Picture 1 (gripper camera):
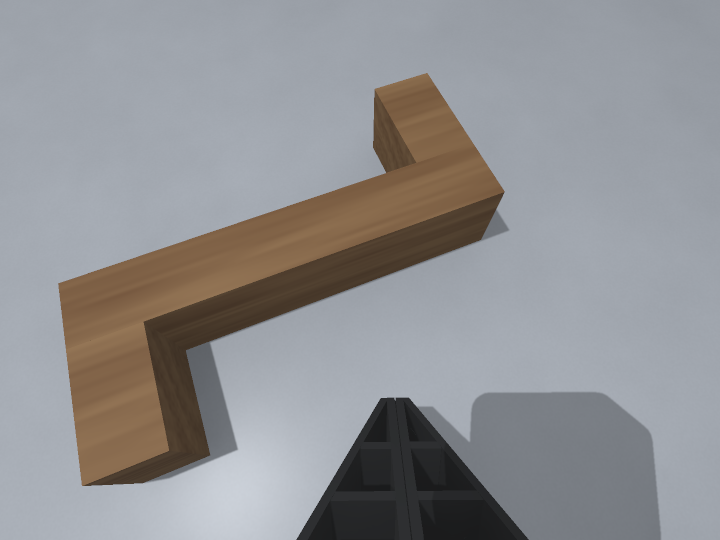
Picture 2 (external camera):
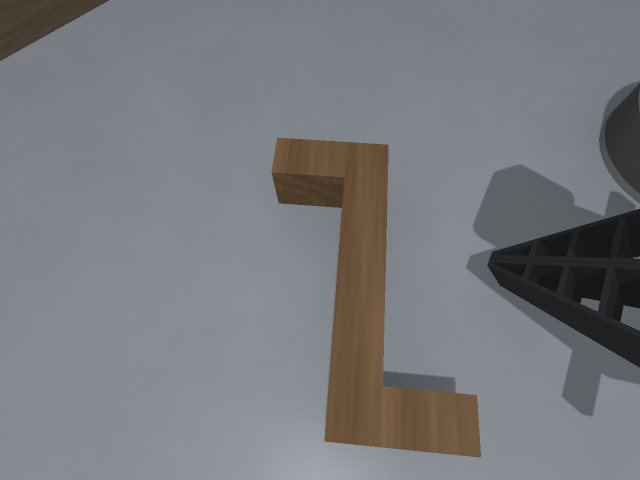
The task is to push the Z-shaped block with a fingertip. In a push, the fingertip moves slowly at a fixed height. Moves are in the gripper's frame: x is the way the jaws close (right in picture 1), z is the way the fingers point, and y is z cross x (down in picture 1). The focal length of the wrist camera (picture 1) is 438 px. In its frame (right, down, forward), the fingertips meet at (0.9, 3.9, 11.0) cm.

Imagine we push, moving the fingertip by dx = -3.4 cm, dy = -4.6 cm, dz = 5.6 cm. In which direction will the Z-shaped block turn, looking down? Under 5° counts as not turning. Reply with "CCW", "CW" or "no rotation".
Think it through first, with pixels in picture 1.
The push goes from (394, 423) to (279, 185).
In picture 1, it goes mostly up.
The center of mass is at (298, 258). Projected to the push's height, it's at (294, 245).
The push's line passes right of the center of mass.
Pushing up, right of the center of mass, turns it counterclockwise.
Answer: CCW
